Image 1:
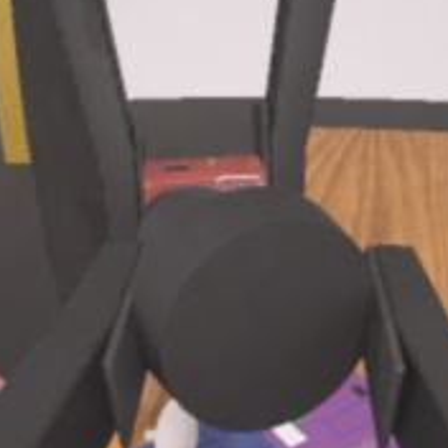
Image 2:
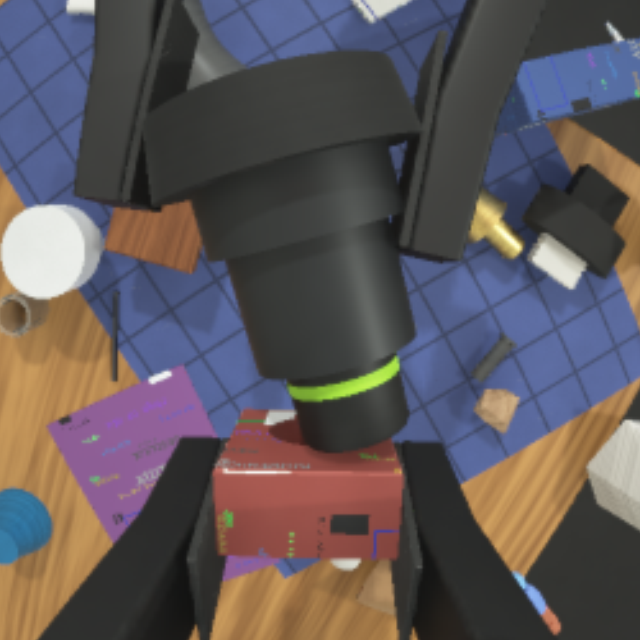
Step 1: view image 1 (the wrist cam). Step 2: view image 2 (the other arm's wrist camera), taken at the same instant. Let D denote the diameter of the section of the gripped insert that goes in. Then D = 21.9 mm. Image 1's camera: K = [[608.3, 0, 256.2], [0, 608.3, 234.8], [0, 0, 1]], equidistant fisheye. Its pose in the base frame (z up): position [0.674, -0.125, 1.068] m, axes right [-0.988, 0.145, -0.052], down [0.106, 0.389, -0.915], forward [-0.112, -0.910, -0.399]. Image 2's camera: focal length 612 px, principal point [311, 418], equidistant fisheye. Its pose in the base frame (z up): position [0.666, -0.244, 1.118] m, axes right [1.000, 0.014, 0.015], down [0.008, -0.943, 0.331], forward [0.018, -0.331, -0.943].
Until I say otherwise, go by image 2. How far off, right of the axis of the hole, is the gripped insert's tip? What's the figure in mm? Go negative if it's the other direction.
8.2

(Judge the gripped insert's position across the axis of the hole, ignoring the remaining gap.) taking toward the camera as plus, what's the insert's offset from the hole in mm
+15.1 mm

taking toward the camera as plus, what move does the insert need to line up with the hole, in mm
-15.1 mm

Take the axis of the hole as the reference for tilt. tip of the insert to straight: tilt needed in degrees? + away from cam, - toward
-5°

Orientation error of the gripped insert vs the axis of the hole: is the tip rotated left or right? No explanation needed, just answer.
Right

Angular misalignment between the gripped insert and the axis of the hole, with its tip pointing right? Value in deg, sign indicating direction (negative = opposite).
15

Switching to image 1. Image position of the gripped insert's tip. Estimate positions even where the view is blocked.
[175, 223]

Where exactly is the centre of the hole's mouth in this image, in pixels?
[203, 259]

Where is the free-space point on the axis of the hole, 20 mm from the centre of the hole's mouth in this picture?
[208, 293]

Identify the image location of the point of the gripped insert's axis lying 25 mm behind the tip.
[204, 255]

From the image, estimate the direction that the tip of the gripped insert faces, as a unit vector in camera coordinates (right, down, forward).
[-0.41, -0.34, 0.85]

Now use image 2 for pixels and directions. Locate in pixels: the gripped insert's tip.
[357, 428]

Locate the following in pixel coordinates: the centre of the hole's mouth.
[318, 430]

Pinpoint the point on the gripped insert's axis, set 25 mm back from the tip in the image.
[326, 309]

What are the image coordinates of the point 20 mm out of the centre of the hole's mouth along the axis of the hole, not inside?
[319, 342]

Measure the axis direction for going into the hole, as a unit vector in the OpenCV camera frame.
[-0.01, 0.96, 0.28]

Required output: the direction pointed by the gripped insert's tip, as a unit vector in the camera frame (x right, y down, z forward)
[0.26, 0.91, 0.33]

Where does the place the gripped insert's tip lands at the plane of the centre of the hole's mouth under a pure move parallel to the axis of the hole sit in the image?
[356, 453]

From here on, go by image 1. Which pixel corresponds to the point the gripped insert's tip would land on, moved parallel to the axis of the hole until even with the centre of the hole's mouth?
[174, 215]

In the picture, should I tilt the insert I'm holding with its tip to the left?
No

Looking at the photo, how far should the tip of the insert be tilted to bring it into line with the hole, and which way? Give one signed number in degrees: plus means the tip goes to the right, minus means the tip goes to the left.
16°

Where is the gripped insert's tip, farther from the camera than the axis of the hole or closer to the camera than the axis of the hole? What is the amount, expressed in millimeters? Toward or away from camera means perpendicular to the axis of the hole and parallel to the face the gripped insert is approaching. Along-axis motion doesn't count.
15.6 mm closer
